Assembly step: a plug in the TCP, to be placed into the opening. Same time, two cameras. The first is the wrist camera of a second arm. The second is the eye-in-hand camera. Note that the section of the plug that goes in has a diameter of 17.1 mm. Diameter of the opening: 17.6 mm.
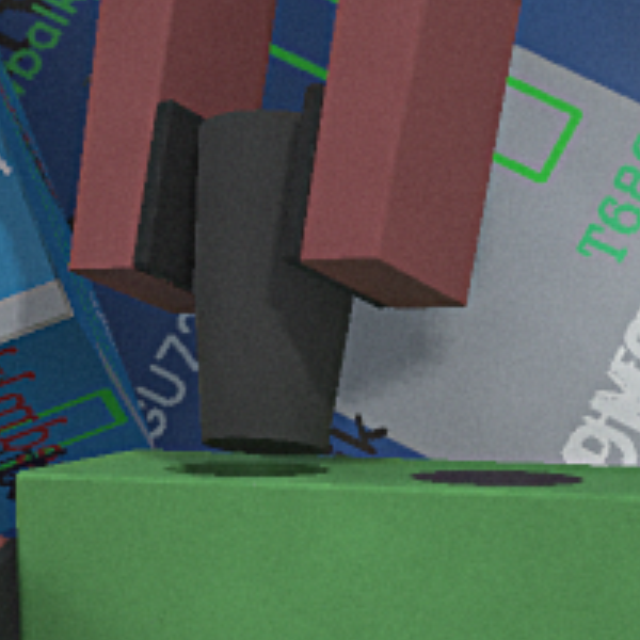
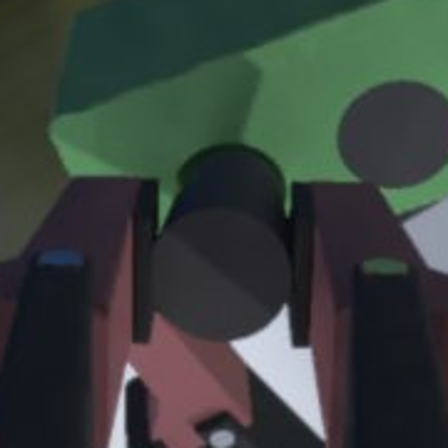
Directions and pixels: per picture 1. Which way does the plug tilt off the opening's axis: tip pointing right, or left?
Left
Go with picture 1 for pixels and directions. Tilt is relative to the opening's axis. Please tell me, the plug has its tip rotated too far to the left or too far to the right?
Too far to the left.
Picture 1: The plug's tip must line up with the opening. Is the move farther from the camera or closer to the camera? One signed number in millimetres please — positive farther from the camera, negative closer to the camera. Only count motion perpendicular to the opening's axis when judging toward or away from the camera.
-0.9
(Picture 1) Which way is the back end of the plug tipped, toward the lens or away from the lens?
Away from the lens
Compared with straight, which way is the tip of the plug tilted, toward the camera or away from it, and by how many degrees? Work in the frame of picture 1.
Toward the camera, 12°
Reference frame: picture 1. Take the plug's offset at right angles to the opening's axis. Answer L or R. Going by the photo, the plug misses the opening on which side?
R
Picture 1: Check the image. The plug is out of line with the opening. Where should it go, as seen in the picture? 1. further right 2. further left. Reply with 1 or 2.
2
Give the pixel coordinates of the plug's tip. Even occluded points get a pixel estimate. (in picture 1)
[264, 447]
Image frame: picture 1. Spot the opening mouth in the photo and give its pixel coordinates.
[249, 469]
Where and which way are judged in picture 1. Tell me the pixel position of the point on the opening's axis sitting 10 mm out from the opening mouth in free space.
[248, 374]
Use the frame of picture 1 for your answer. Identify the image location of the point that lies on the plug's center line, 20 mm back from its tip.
[276, 262]
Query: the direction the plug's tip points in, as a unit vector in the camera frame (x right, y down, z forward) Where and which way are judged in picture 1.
[-0.05, 1.00, -0.07]
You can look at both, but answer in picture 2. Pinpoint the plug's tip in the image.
[234, 191]
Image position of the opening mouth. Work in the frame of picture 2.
[229, 194]
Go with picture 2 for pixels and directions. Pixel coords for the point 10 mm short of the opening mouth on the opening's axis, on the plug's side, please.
[230, 228]
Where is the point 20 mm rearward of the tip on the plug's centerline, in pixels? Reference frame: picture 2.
[226, 238]
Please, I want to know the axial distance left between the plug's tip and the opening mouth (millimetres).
2.3
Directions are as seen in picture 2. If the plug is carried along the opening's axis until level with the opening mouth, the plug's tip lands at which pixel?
[234, 184]
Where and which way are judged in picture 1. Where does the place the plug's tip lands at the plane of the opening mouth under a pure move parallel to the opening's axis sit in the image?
[264, 468]
